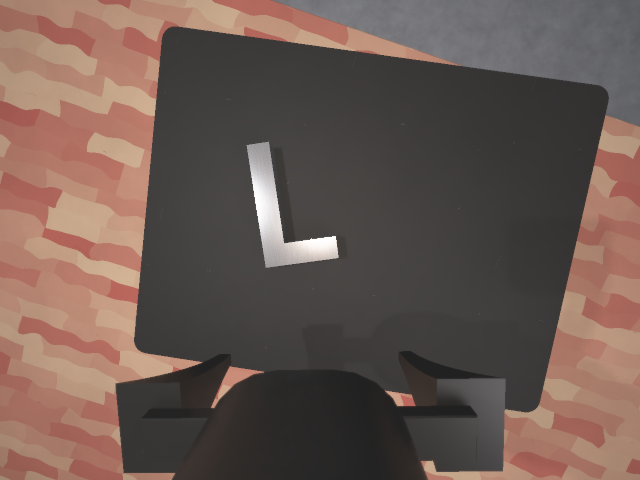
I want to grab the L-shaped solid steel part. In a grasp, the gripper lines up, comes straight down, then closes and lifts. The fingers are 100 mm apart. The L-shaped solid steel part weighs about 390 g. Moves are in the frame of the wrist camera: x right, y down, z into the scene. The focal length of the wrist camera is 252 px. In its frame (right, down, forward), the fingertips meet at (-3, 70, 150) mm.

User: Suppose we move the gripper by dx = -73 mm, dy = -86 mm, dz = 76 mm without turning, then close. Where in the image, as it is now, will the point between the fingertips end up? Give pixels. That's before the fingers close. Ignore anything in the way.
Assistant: (234, 222)

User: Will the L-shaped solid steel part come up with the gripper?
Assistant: Yes.

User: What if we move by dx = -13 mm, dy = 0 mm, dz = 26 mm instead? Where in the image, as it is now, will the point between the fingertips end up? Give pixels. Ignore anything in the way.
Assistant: (295, 339)

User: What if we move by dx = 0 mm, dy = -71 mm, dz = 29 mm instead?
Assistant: (315, 238)

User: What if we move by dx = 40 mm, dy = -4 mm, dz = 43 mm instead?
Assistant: (367, 326)

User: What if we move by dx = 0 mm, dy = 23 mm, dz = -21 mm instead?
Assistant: (313, 420)

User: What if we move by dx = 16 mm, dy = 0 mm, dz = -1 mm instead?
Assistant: (341, 358)

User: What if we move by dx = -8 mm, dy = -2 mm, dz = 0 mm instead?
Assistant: (300, 354)

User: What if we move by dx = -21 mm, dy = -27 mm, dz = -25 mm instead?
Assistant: (270, 326)
